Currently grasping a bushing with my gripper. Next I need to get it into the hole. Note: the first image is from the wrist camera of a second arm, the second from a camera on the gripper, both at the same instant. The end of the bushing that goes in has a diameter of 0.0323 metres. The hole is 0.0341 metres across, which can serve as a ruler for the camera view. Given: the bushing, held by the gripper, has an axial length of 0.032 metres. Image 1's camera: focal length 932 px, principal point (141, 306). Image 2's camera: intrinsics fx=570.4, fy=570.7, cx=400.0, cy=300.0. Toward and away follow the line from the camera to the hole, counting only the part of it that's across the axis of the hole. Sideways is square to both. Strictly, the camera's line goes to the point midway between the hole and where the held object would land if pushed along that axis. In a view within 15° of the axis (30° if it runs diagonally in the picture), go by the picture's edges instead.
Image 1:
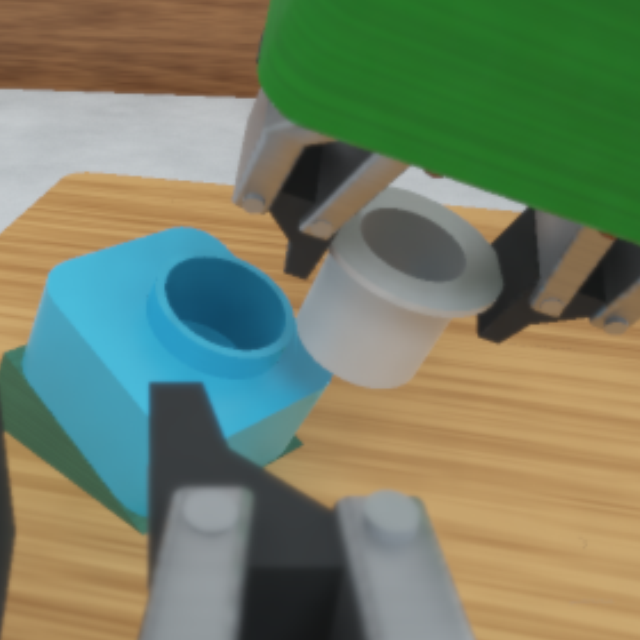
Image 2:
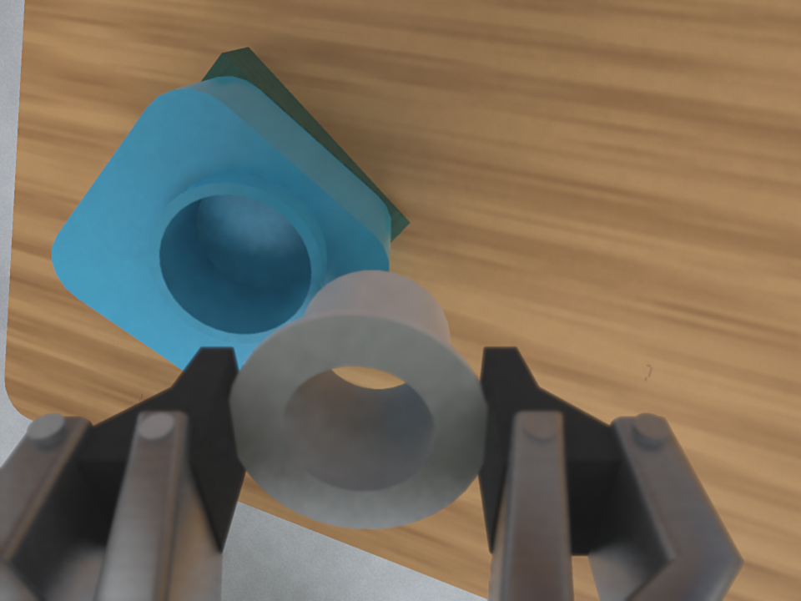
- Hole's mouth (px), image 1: (226, 301)
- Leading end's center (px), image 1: (357, 339)
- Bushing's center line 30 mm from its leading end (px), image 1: (409, 250)
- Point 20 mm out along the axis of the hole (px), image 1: (253, 246)
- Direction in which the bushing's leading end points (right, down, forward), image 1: [-0.24, 0.71, 0.66]
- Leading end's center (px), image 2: (375, 339)
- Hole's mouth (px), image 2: (235, 268)
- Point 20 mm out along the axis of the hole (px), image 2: (209, 308)
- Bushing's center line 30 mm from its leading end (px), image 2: (359, 424)
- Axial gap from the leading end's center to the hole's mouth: 11.6 mm
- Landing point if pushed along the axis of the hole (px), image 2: (377, 314)
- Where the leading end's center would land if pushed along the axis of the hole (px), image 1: (337, 369)
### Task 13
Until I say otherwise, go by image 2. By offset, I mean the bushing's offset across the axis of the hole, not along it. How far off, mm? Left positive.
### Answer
-33.9 mm
